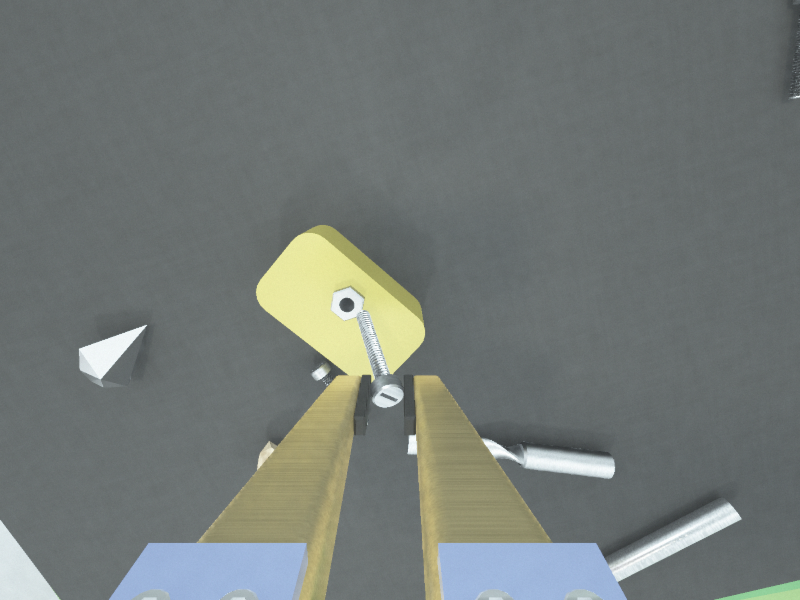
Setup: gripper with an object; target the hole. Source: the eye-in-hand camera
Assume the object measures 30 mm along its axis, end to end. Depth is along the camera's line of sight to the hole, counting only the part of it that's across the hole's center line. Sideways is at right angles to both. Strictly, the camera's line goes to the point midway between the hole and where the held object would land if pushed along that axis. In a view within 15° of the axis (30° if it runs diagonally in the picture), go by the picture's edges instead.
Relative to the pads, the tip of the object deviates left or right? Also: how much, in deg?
left, 15°
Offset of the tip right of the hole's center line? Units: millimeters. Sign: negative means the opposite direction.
+5.4
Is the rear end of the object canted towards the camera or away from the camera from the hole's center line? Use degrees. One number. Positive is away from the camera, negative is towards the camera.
+15
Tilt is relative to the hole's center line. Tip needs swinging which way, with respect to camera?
Away from the camera.
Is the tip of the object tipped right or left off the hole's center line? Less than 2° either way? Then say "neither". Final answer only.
left
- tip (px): (362, 315)
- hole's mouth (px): (346, 305)
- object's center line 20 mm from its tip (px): (378, 365)
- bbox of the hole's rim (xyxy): [339, 297, 354, 312]
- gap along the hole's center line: 9.2 mm
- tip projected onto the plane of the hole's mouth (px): (365, 305)
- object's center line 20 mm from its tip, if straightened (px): (355, 342)
